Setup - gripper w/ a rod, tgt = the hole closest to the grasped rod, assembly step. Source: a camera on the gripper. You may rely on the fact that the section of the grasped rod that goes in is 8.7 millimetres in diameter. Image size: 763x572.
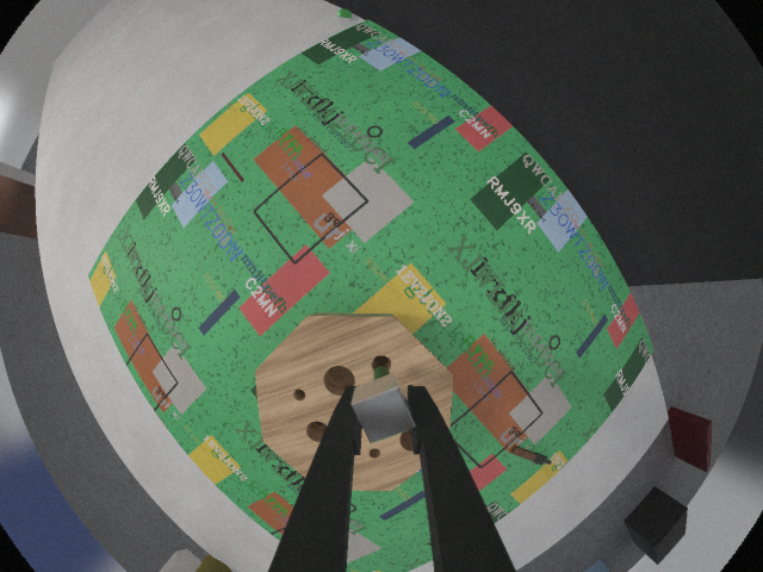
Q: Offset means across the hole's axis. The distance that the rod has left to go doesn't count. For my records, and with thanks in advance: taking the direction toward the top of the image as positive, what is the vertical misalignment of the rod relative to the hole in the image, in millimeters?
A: -2 mm
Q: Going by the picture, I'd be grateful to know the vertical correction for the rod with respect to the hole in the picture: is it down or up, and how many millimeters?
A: Up, 2 mm
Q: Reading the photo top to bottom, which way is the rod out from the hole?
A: Toward the bottom
